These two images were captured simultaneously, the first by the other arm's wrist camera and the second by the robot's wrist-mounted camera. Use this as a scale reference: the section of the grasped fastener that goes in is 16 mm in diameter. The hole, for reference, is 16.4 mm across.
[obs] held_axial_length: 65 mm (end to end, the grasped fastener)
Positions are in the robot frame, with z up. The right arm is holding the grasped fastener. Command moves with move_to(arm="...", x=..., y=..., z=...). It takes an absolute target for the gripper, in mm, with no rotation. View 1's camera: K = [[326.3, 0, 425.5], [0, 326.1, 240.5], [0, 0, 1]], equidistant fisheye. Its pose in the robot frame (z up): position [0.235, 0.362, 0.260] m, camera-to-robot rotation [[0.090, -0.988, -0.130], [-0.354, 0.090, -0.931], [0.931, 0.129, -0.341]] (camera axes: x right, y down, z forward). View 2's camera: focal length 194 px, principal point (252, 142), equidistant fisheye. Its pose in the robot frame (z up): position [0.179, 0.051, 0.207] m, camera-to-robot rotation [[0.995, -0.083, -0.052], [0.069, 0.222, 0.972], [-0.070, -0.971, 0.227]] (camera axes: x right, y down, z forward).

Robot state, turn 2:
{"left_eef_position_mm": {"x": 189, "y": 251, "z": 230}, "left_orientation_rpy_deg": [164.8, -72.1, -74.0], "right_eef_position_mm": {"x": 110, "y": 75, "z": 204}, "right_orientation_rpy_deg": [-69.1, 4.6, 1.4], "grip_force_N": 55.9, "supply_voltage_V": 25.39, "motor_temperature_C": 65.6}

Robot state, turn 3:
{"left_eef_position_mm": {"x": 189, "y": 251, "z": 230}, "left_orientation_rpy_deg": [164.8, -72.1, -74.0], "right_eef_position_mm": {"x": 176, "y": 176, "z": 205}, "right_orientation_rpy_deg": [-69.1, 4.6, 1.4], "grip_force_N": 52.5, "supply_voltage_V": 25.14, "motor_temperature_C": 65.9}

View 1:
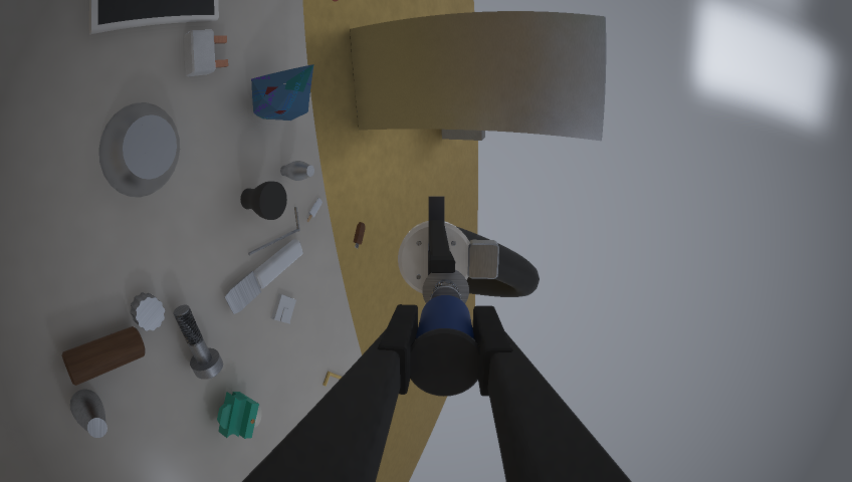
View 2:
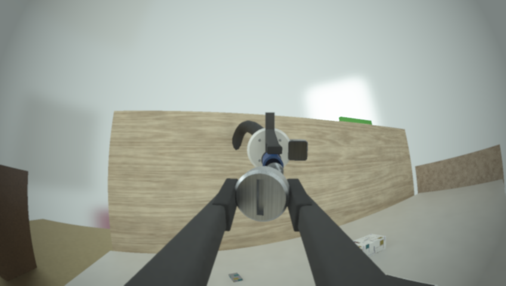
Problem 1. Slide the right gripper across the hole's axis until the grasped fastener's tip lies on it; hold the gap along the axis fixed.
move_to(arm="right", x=176, y=176, z=205)
